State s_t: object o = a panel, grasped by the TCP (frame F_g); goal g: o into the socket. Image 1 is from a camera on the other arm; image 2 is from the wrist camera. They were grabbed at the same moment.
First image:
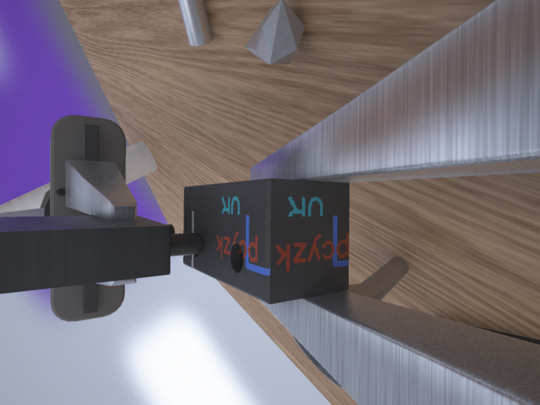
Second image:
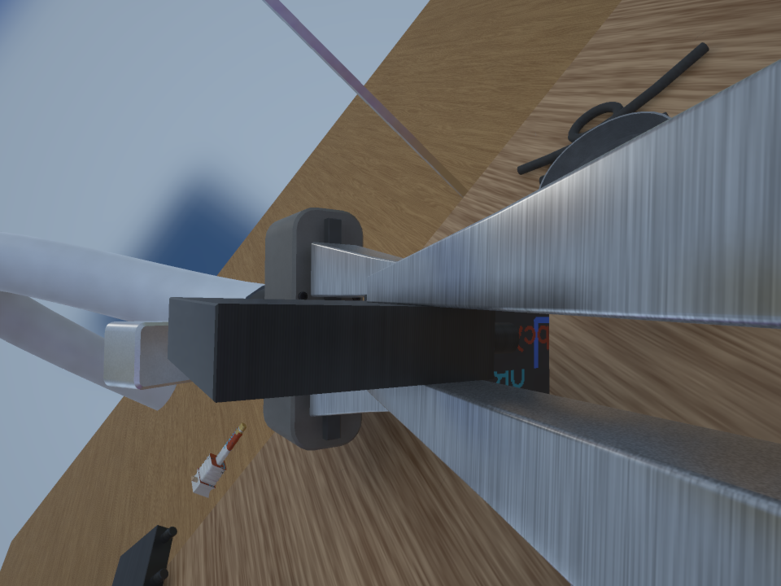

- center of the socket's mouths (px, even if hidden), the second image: [411, 322]
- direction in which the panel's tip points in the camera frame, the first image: [0.84, 0.00, 0.54]
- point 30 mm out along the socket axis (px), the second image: [330, 323]
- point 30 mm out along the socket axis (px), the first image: [120, 257]
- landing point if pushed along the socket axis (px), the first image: [185, 237]
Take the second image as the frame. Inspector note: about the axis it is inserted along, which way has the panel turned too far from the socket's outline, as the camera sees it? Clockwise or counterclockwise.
clockwise
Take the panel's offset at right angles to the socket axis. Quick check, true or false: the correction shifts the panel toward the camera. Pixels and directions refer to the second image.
False
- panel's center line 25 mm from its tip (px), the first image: [121, 241]
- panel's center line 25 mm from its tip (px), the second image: [392, 334]
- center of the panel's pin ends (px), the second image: [466, 332]
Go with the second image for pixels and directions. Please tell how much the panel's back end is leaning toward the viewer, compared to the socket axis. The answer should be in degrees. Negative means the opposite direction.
0
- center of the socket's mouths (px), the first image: [213, 250]
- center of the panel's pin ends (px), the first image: [185, 237]
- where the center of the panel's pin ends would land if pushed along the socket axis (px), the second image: [466, 332]
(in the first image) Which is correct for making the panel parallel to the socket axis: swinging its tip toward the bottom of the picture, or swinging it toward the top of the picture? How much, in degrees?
0°
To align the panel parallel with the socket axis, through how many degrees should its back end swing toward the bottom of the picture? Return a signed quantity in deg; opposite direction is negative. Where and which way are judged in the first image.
0
